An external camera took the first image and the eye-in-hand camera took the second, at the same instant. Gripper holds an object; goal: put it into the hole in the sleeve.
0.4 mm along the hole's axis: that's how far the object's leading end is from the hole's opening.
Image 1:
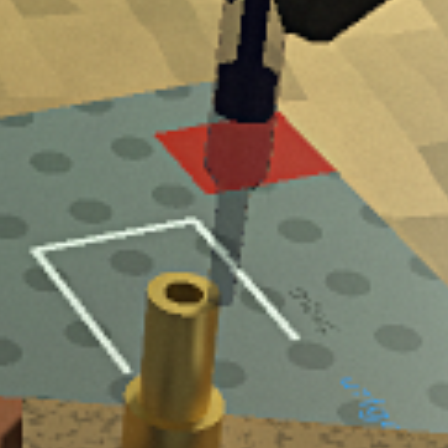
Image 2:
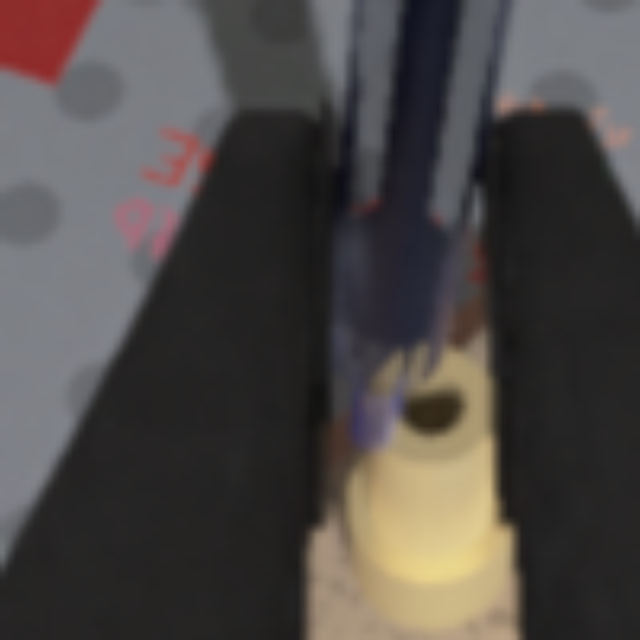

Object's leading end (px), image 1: (220, 300)
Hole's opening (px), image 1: (183, 293)
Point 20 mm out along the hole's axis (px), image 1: (194, 176)
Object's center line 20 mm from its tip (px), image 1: (235, 175)
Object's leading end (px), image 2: (372, 430)
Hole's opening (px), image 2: (430, 405)
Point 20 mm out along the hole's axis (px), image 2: (431, 286)
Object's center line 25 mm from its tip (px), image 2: (388, 317)
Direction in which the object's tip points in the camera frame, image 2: [-0.06, 0.51, 0.86]
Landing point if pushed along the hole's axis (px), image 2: (372, 432)
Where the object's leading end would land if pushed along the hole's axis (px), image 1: (219, 302)

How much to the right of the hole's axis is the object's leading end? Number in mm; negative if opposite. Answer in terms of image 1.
+5.2

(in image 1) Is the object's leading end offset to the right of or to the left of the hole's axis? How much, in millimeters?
5.2 mm right

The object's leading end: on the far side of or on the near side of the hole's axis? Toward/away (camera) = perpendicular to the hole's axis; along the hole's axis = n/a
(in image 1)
Near side

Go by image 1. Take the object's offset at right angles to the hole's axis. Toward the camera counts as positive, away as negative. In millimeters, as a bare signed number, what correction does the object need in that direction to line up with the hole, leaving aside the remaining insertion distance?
-1.2

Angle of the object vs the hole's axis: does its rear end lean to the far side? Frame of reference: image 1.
Yes

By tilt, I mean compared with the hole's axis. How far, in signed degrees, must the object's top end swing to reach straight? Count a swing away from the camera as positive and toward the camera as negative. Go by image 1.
-7.5°

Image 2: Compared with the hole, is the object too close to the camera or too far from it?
Too close
